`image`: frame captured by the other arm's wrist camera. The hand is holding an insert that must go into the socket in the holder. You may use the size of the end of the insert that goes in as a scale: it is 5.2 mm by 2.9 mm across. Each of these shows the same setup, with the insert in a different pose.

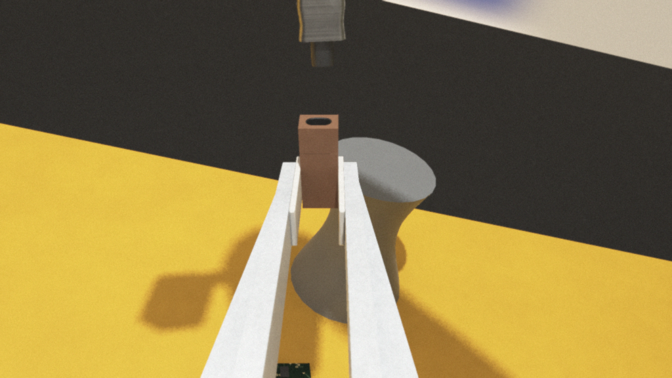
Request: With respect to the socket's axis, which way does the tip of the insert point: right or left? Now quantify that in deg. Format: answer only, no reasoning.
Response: Right, 1 deg
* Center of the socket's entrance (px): (318, 121)

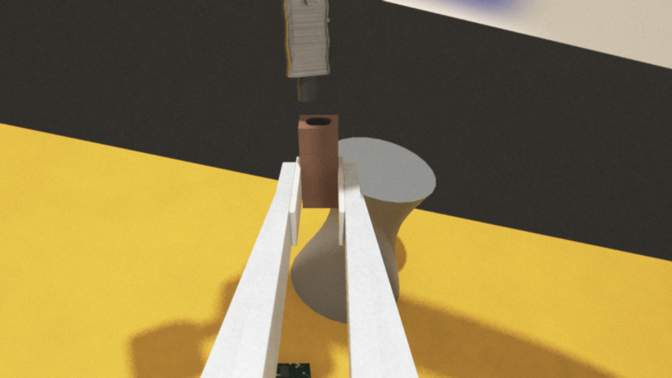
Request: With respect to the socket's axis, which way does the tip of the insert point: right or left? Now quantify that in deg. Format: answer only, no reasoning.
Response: 0 deg
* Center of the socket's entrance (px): (318, 121)

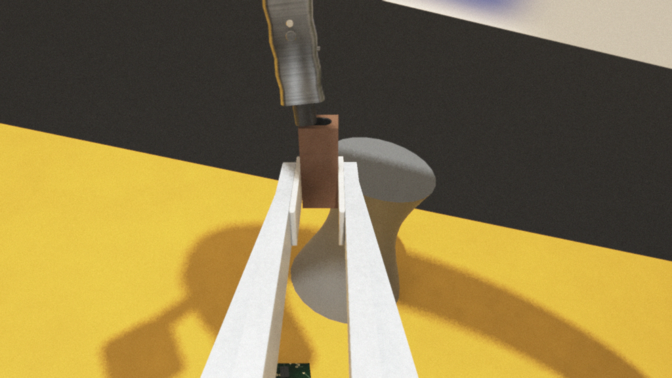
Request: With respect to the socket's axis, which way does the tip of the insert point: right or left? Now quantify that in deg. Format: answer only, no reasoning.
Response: Right, 6 deg
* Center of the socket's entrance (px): (318, 121)

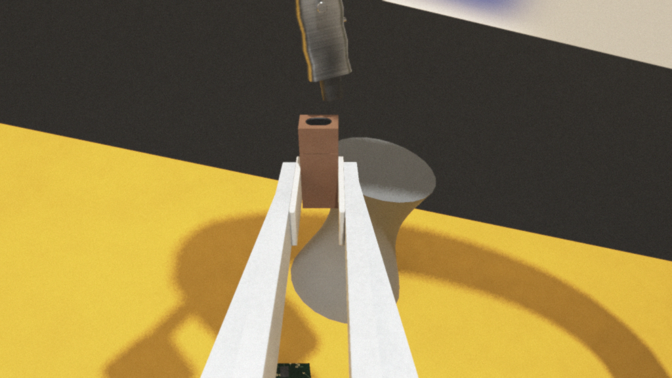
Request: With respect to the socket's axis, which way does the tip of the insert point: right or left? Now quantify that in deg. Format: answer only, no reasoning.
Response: Right, 8 deg
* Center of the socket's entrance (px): (318, 121)

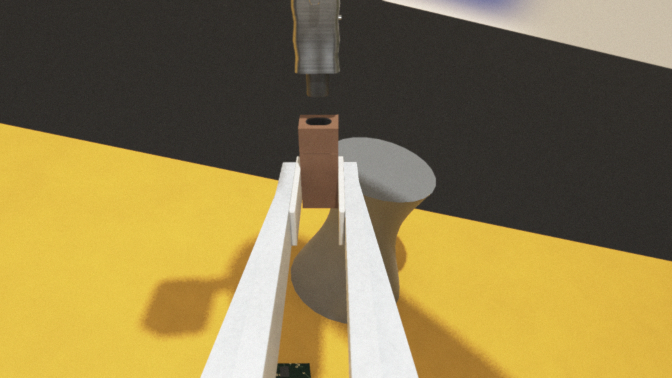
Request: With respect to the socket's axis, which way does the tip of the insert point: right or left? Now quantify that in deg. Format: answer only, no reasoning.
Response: 0 deg
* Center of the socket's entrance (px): (318, 121)

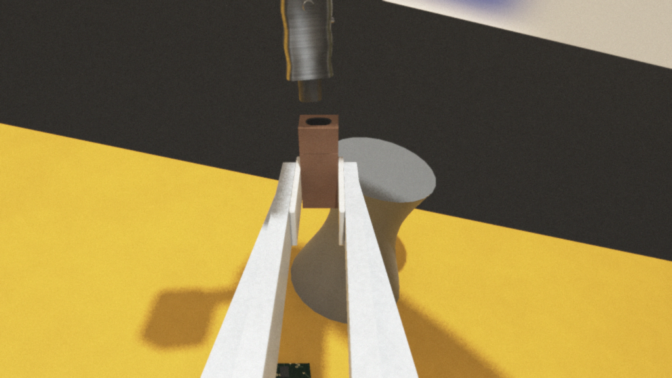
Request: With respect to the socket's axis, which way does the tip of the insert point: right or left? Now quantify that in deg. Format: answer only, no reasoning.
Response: 0 deg
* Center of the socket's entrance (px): (318, 121)

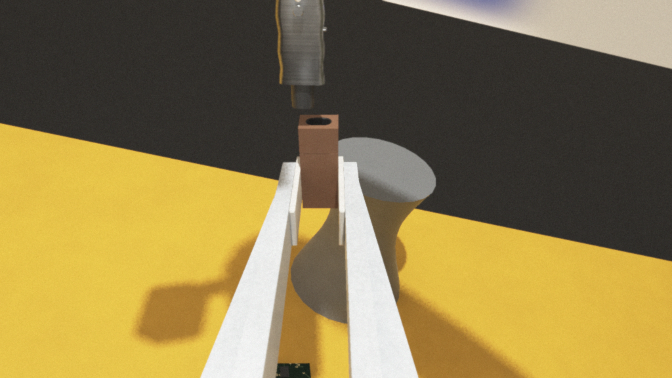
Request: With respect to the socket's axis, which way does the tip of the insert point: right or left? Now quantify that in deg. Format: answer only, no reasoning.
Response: Left, 1 deg
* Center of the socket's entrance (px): (318, 121)

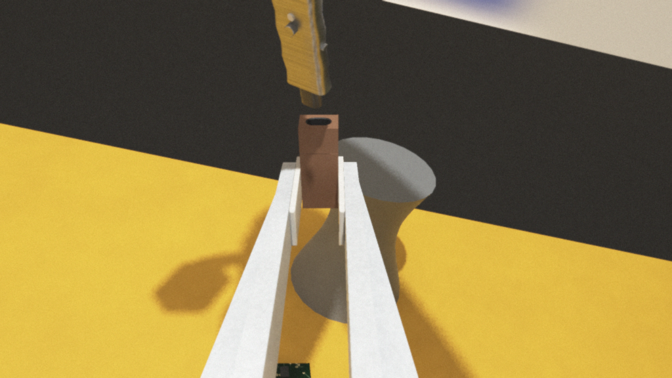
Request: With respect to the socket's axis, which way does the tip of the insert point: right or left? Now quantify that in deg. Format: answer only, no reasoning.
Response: Right, 5 deg
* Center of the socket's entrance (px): (318, 121)
